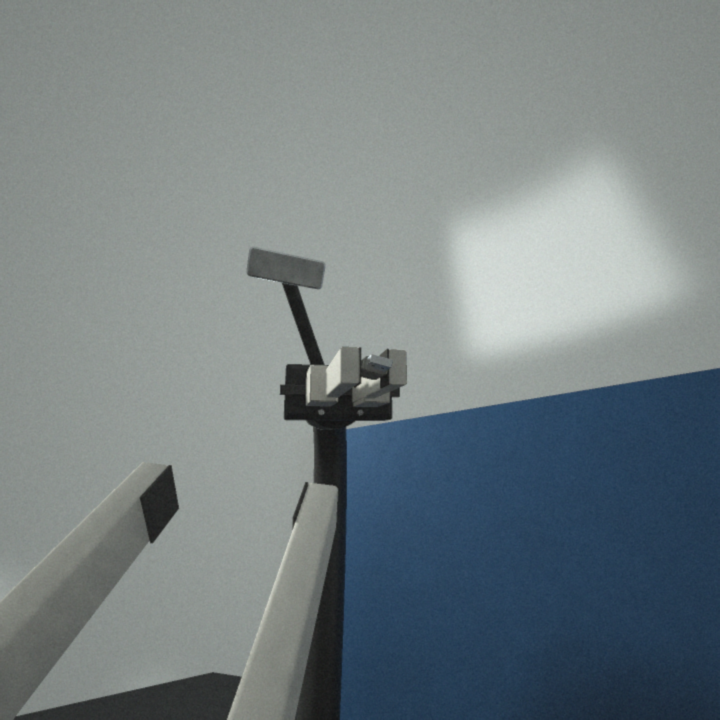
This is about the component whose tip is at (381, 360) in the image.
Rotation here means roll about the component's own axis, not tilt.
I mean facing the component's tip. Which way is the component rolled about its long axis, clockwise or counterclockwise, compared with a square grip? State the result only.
clockwise

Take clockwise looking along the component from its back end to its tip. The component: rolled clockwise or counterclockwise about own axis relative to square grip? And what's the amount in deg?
counterclockwise, 13°

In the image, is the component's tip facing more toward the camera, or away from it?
toward

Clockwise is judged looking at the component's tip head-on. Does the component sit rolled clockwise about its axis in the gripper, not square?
yes

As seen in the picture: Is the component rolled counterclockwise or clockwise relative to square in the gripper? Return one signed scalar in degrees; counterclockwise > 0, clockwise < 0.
-13
